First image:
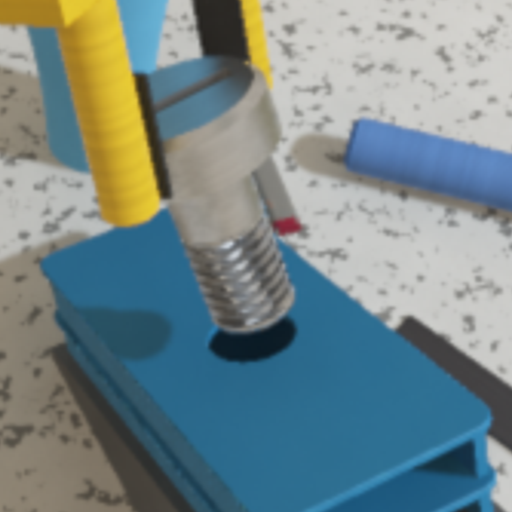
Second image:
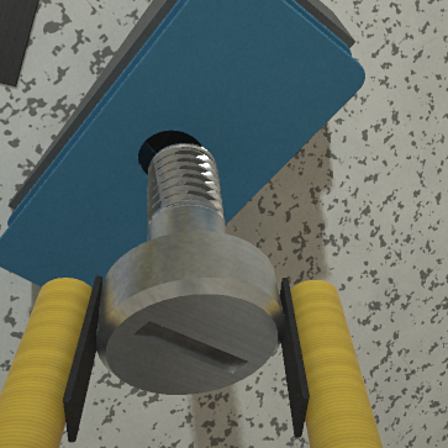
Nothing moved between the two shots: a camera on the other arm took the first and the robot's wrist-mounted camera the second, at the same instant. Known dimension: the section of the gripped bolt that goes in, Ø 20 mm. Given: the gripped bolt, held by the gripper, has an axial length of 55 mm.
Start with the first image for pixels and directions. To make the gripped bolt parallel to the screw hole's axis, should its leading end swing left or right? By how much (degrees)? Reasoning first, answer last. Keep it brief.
Leading end at (254, 307)
50 mm back along its center line: (183, 119)
If it were straight, that would be at (217, 109)
The difference has a component of 35.3 px left
At about 4.82 px/mm, that's 35.3 / 4.82 = 7.3 mm
Its rear end leans asin(7.3 / 50) = 8° that way, so its leading end points right
So: 8° left
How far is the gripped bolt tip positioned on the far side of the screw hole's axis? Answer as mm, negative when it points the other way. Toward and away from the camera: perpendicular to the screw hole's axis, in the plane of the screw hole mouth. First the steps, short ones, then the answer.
The first image: leading end at (254, 307), screw hole at (251, 335)
The second image: leading end at (183, 168), screw hole at (172, 160)
Let g be the gap along the axis, d the offset away from the first image's camera, and s the offset to the right in the first image
s ≈ 1.7 mm
In the first image it looks 6.0 mm out along the axis: 0.82 g + 0.57 d = 6.0
In the second image it looks 3.3 mm across the axis (right is positive): -0.8 d - 0.6 s = 3.3
Solving: g = 11.1 mm, d = -5.4 mm
So: -5.4
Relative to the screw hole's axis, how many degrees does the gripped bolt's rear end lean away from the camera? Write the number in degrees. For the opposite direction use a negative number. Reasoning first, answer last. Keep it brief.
If it were straight, the gripped bolt would be seen about 56° from end-on
It's seen about 56° from end-on
Its rear end leans 56 - 56 = 0°
So: 0
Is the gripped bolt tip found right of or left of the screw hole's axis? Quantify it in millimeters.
1.7 mm right
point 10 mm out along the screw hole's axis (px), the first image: (245, 299)
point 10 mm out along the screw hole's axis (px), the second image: (170, 178)
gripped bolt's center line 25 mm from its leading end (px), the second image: (187, 234)
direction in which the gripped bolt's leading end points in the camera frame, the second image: [-0.14, -0.55, 0.82]
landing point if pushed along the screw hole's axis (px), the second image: (184, 148)
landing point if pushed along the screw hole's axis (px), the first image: (261, 347)
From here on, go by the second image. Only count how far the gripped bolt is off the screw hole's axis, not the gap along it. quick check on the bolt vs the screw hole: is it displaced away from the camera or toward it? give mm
toward the camera, 4.6 mm
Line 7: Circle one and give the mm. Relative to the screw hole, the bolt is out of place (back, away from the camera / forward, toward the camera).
Forward, toward the camera, 4.6 mm
